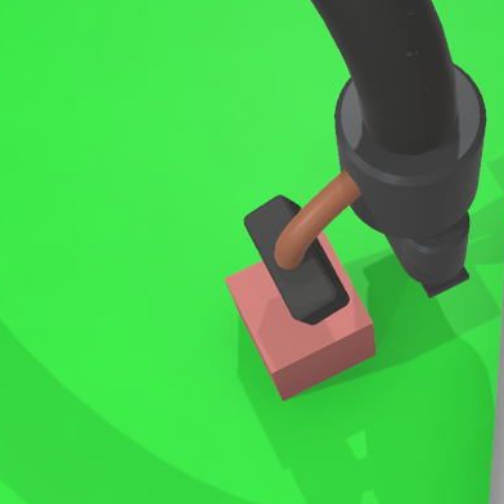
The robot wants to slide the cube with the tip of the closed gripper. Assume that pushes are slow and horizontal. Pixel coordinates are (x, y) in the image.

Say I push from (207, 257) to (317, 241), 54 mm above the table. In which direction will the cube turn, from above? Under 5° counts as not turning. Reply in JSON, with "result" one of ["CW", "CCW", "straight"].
{"result": "CW"}

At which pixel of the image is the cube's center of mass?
(302, 317)
